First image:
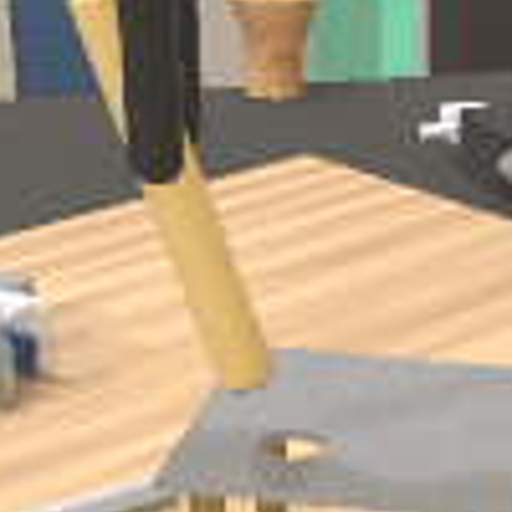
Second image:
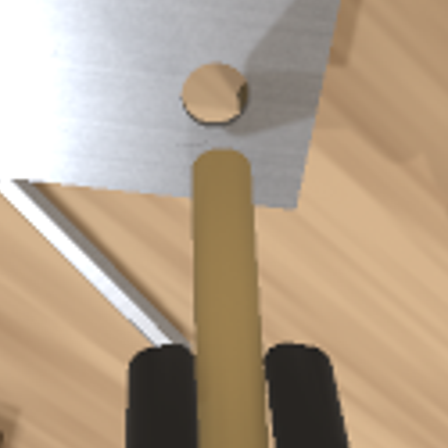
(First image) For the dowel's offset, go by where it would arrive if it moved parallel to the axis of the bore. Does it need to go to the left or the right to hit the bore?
right
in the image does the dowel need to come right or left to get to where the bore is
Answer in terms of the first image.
right
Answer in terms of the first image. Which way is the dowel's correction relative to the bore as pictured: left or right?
Right
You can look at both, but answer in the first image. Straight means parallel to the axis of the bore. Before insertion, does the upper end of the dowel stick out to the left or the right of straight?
left
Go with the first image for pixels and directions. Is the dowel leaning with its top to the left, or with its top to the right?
Top to the left
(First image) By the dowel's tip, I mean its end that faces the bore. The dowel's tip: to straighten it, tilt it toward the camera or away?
Away, by 3°.
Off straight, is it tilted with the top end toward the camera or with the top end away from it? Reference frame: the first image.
Top away
